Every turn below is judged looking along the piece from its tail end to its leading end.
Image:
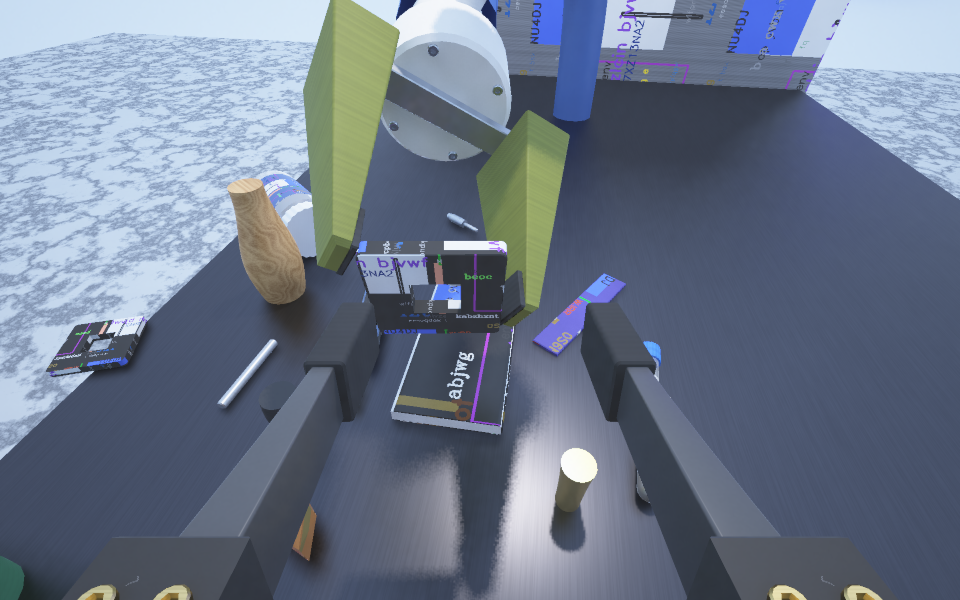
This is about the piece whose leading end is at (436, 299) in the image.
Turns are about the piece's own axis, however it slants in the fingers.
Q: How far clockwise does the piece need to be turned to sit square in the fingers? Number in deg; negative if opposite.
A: -31.3
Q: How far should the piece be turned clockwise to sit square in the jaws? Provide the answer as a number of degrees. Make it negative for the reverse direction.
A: -31.3
